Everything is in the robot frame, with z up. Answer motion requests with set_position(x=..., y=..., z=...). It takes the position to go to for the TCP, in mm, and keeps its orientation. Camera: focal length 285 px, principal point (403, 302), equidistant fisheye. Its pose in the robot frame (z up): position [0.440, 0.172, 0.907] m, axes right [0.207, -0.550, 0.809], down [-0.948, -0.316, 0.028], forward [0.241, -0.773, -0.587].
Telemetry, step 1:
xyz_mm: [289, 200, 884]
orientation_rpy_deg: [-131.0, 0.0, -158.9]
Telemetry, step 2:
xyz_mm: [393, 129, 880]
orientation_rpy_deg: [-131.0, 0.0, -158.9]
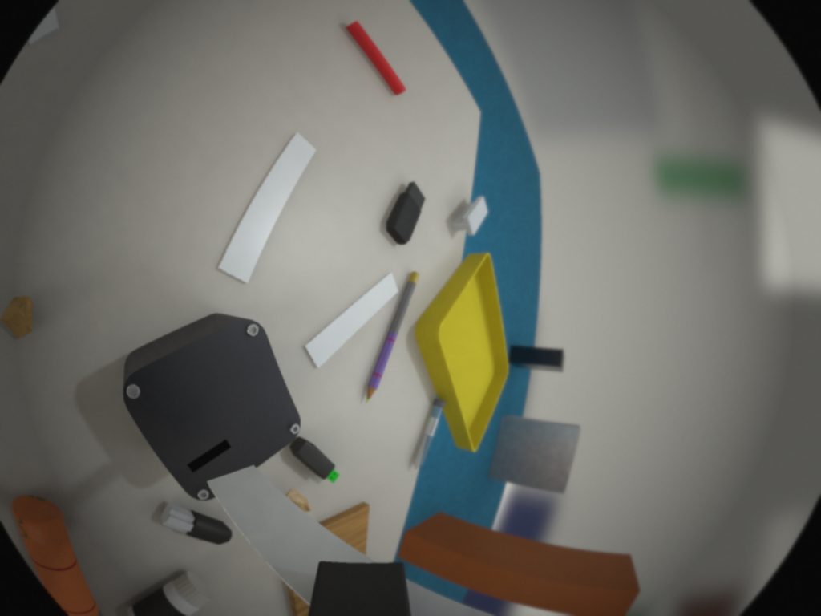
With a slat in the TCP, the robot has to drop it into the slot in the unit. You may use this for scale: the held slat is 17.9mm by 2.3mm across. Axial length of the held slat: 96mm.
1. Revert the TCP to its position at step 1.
set_position(x=289, y=200, z=884)
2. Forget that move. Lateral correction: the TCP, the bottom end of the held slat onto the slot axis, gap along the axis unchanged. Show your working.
Now at [393, 129, 880]
Move by [-3, 1, 0]
x: 393 - 3 = 390
y: 129 + 1 = 130
z: 880 + 0 = 880
So: set_position(x=390, y=130, z=880)
